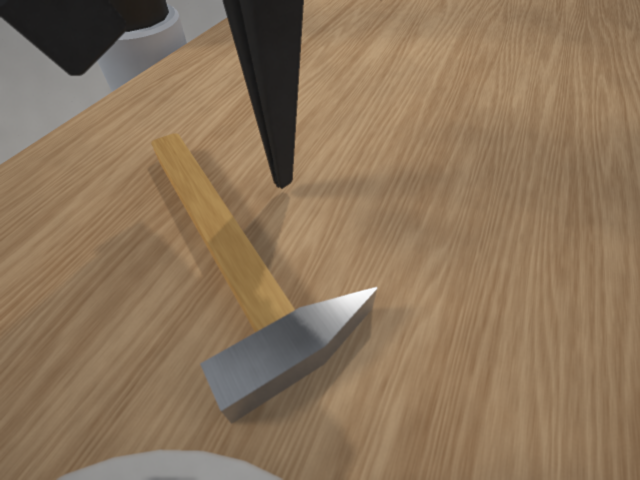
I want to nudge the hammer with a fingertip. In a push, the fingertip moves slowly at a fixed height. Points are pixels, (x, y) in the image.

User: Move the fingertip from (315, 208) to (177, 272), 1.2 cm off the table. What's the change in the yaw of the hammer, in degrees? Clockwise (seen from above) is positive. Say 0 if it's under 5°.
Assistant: -36
